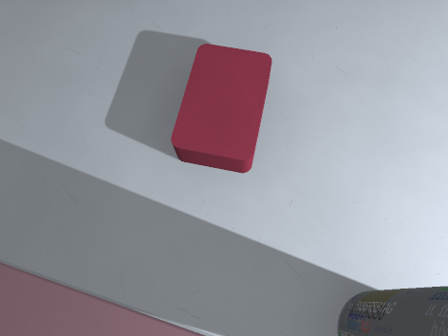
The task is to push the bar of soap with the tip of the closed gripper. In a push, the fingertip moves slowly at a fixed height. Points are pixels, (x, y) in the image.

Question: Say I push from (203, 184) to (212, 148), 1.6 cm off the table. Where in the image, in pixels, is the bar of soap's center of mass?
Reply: (224, 107)

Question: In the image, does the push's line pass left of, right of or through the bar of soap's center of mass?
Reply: Through it

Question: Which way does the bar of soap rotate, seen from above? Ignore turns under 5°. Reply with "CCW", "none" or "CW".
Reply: none
